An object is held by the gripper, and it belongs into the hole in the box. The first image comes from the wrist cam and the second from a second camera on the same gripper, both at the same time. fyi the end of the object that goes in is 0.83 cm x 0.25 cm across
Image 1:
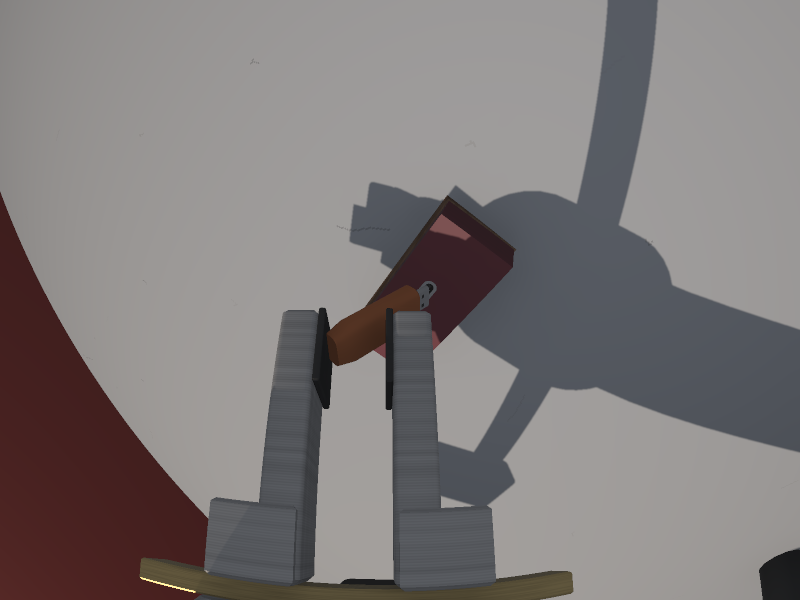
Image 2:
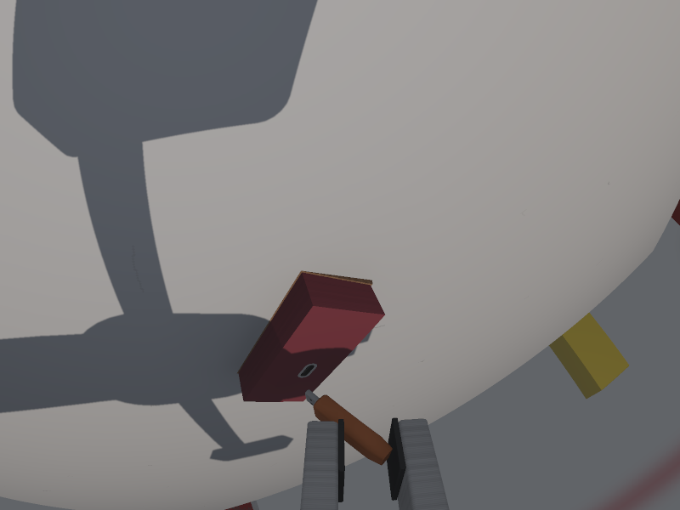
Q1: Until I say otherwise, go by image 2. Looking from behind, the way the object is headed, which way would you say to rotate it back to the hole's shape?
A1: Clockwise.
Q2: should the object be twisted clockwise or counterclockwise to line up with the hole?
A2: clockwise
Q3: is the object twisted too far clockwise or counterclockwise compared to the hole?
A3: counterclockwise
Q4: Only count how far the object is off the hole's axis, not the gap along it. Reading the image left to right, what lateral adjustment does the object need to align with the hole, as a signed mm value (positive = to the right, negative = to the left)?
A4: +3 mm
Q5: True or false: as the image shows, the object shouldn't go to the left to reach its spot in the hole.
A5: True
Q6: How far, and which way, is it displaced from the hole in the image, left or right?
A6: 3 mm left
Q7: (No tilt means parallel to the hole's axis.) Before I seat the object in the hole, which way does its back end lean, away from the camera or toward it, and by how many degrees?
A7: Toward the camera, by 2 degrees.
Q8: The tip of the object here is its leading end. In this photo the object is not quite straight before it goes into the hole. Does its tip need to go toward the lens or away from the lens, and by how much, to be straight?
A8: Toward the lens, 2°
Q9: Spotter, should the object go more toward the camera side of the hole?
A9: Yes
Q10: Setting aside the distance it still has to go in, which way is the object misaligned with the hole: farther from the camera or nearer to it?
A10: Farther
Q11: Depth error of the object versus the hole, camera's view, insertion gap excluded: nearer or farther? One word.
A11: farther
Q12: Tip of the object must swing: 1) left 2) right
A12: 2
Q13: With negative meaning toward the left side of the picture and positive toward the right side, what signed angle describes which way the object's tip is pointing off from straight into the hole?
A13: -30°
